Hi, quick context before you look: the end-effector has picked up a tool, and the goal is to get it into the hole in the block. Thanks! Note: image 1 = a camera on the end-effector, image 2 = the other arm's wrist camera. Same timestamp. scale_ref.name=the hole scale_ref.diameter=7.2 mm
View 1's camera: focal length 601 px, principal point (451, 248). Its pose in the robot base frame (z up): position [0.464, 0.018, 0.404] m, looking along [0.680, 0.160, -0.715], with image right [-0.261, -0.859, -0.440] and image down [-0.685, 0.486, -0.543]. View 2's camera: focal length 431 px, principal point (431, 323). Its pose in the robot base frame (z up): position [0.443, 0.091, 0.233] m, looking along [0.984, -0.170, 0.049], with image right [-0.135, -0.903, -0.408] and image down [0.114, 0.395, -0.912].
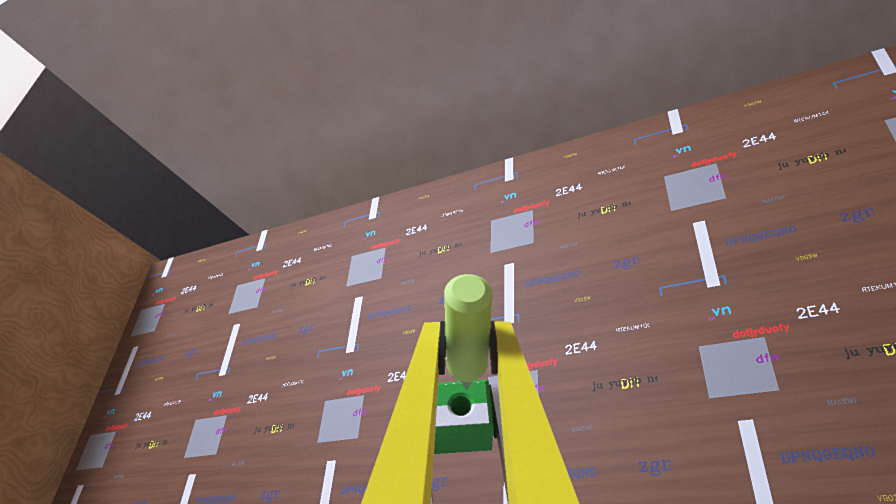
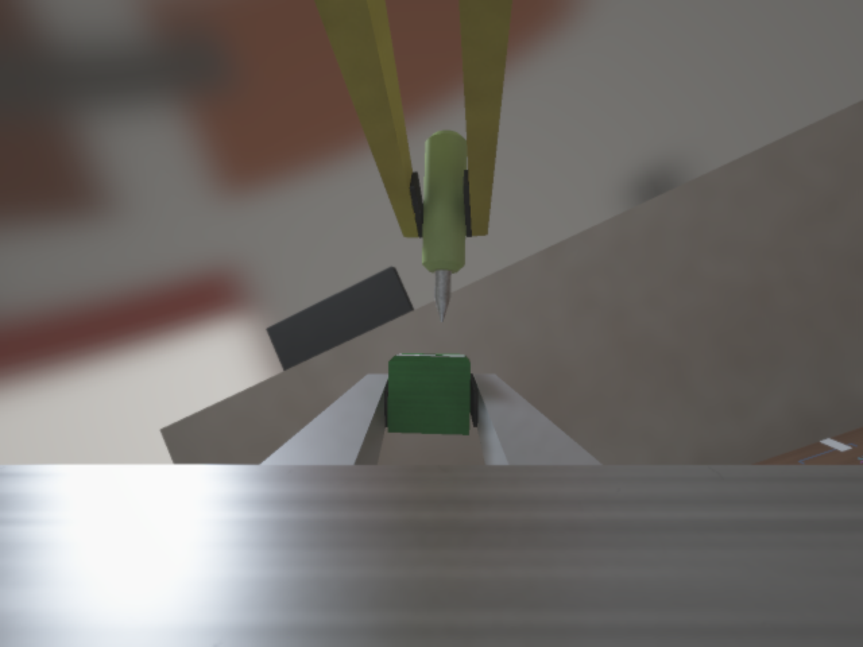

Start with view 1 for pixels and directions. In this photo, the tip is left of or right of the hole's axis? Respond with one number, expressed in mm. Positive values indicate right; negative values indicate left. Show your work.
Tip at (466, 389), hole at (460, 404)
Gap along the axis ≈ 9.3 mm
Pushed straight in, it lands at (466, 401)
Its miss has a component of 6.1 px right
Scale that way ≈ 2.99 px/mm
Offset = 6.1 / 2.99 = 2.0 mm
Final answer: 2.0

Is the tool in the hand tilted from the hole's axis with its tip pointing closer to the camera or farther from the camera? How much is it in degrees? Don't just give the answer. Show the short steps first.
If it were straight, the tool would be seen about 26° from end-on
It's seen about 27° from end-on
Its back end leans 27 - 26 = 1° farther from the camera, so its tip points closer to the camera
Final answer: 1° closer
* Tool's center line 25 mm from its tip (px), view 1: (467, 348)
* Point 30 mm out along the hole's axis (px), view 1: (459, 360)
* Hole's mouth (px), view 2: (433, 354)
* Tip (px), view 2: (441, 322)
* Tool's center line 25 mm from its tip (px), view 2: (444, 236)
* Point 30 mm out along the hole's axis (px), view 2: (435, 249)
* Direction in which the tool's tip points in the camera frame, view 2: [-0.03, 1.00, -0.05]
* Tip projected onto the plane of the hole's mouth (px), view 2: (441, 354)
